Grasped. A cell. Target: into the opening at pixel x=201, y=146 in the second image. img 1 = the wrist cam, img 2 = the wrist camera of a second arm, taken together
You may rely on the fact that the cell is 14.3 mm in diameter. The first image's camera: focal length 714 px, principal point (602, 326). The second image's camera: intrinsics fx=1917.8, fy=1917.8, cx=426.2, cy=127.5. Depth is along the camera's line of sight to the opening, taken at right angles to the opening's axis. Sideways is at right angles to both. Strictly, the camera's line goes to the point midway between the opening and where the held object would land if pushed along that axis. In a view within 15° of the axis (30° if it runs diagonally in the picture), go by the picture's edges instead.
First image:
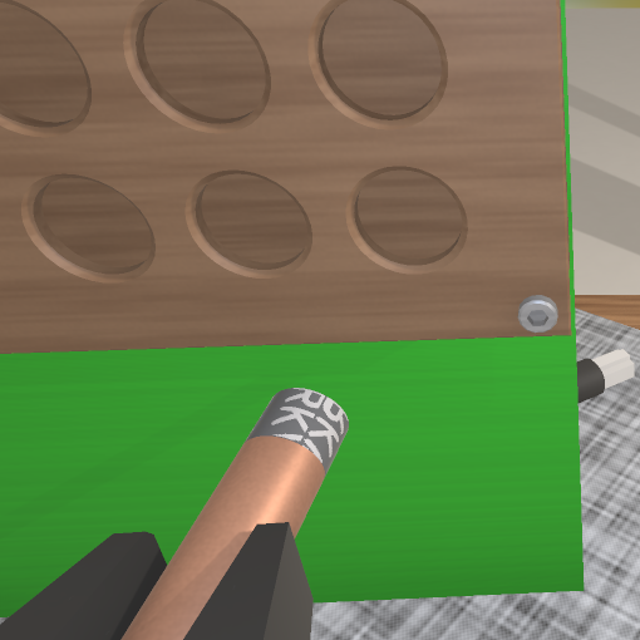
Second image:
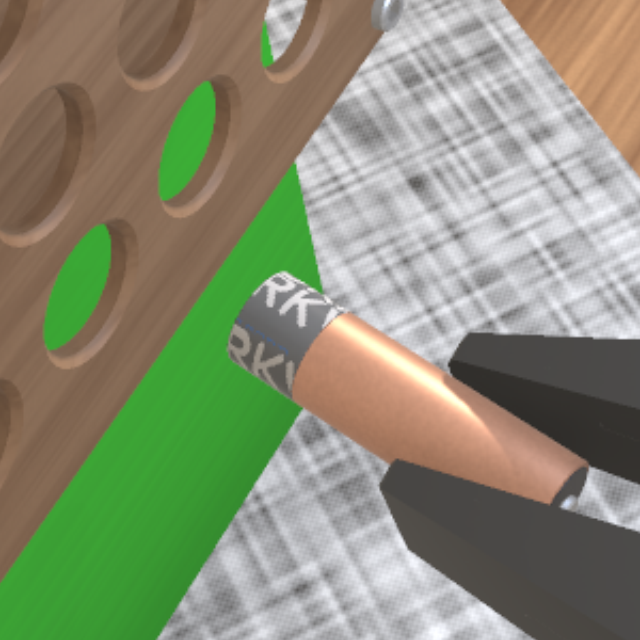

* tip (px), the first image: (310, 414)
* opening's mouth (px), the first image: (249, 227)
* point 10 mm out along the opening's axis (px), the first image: (224, 259)
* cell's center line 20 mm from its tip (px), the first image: (260, 505)
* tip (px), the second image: (258, 315)
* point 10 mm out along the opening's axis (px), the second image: (270, 172)
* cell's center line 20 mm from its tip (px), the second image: (374, 390)
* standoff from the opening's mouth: 1.3 mm
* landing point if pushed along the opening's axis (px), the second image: (250, 312)
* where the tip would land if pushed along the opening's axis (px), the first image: (312, 409)

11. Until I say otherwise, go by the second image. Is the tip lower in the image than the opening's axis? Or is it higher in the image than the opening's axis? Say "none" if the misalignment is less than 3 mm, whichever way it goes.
lower

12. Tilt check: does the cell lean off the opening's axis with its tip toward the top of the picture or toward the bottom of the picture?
up

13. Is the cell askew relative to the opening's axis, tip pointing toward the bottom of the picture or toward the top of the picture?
up

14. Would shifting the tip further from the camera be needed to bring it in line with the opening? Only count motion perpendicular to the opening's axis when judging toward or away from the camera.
no

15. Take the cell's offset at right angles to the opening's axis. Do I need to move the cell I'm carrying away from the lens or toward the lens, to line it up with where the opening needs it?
I need to move it toward the lens.

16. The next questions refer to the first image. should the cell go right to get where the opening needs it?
no
